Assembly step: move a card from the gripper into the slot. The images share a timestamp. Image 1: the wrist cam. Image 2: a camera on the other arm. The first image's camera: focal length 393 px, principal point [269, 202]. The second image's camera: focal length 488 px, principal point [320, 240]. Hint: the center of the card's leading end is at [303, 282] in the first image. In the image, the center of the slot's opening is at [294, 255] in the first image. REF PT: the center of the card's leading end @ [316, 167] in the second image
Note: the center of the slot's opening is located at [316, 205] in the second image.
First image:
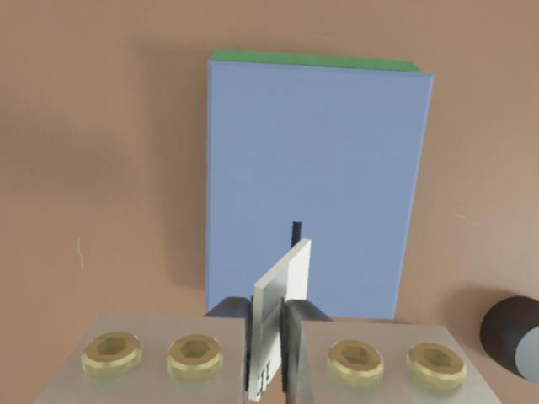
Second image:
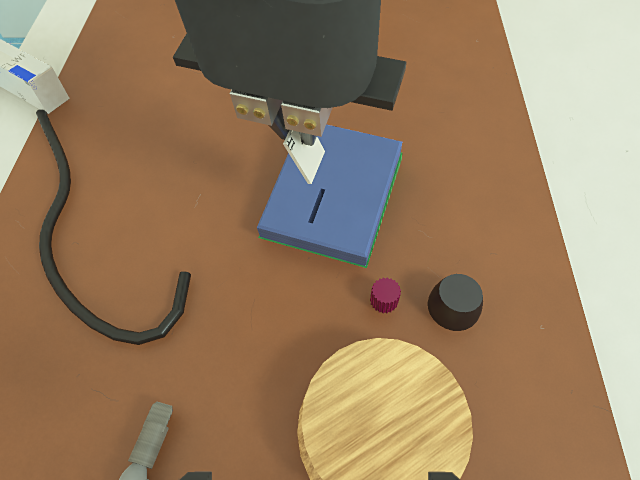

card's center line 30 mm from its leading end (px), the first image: [259, 340]
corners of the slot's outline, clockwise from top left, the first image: [292, 221], [301, 221], [296, 288], [287, 288]
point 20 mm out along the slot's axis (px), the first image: [299, 284]
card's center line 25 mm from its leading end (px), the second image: [298, 136]
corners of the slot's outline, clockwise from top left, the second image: [320, 188], [325, 189], [312, 223], [308, 222]
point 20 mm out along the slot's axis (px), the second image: [314, 188]
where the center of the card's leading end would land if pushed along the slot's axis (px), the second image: [319, 196]
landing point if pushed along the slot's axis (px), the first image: [295, 237]
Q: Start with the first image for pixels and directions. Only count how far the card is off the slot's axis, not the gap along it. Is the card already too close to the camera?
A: Yes
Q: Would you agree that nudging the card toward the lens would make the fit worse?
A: Yes
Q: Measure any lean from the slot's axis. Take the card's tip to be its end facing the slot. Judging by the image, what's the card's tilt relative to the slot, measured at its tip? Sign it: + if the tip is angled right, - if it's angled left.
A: 20°
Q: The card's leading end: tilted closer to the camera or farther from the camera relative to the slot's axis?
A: farther
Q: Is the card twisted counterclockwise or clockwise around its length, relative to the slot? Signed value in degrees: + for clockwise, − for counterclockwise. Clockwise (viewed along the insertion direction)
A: -1
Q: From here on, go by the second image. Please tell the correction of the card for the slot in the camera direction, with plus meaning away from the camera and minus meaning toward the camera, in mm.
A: -6 mm
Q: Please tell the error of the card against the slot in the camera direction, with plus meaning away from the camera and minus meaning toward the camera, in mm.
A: +6 mm
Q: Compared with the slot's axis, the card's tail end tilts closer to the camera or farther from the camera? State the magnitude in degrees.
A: farther, 13 degrees
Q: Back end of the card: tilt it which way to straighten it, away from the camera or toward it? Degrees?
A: Toward the camera, 13°
